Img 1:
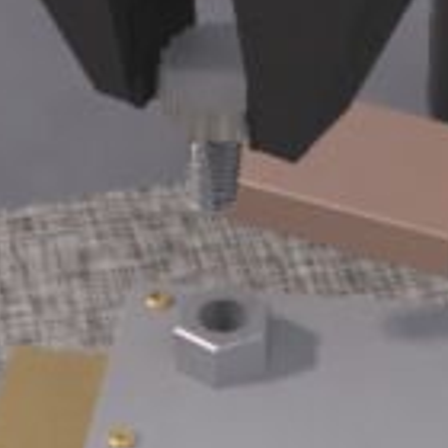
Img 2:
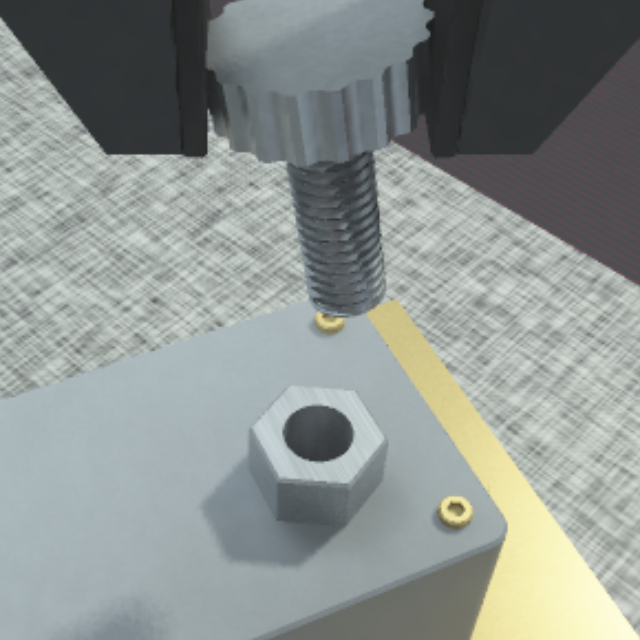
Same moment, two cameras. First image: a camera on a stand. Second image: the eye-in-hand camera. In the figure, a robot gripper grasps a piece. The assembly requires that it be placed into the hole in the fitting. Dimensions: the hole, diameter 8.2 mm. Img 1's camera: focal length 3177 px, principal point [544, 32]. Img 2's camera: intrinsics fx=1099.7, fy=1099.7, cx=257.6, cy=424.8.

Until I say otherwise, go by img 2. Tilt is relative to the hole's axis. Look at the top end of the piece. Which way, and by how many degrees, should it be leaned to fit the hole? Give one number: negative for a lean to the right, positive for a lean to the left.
-9.5°
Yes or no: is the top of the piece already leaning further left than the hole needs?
yes
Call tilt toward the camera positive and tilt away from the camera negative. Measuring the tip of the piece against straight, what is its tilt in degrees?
+4.3°
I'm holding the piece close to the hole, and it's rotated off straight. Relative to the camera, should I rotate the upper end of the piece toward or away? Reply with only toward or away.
toward
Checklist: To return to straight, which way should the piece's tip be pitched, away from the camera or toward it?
The tip should be pitched 4.3° away from the camera.
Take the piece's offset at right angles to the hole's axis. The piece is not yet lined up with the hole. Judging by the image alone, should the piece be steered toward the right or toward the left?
Toward the left
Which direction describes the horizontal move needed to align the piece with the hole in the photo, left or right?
Left
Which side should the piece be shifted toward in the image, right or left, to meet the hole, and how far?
Left, 1.9 mm
